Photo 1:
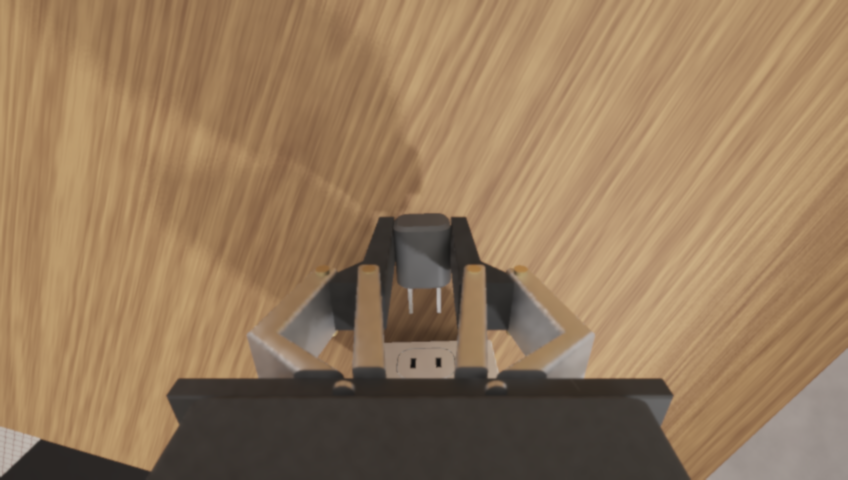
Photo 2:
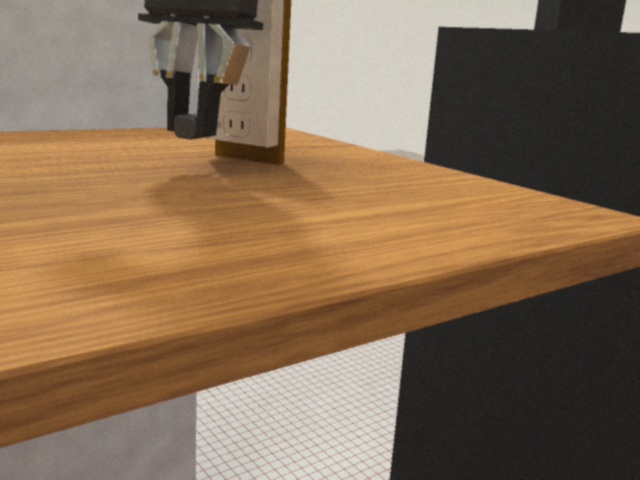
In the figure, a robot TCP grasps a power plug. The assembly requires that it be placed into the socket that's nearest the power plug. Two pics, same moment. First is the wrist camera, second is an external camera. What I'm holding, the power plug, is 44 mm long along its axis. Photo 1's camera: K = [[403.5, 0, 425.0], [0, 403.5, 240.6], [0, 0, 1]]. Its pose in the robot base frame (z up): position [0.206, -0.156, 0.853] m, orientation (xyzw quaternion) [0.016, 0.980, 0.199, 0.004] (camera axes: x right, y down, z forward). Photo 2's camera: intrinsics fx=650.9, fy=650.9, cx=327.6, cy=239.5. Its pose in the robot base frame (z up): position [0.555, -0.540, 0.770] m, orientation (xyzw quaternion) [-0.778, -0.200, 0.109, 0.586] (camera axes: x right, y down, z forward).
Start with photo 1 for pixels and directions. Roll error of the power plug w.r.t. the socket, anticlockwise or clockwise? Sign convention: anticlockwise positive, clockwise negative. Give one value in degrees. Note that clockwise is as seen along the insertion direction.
0
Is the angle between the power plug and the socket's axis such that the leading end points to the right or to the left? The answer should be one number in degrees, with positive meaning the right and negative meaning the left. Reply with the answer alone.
0
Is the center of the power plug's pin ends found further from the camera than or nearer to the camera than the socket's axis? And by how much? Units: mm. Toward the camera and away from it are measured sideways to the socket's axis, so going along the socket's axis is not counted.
3.1 mm nearer
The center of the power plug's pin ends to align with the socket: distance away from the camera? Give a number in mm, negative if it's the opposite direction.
3.1
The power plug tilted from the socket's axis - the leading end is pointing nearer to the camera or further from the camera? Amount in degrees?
0 degrees
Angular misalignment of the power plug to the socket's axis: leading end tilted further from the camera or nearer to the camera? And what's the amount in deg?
0 degrees
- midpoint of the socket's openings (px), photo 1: (425, 362)
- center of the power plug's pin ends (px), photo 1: (425, 309)
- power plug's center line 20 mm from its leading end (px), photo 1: (423, 271)
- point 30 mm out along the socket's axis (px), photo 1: (423, 311)
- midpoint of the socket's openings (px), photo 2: (236, 124)
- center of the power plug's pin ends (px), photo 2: (215, 123)
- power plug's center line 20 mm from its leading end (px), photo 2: (201, 125)
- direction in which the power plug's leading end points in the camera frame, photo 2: [0.44, -0.23, 0.87]
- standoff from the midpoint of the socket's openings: 33.0 mm
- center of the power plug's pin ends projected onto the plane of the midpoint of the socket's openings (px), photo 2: (235, 120)
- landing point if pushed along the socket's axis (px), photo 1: (427, 366)
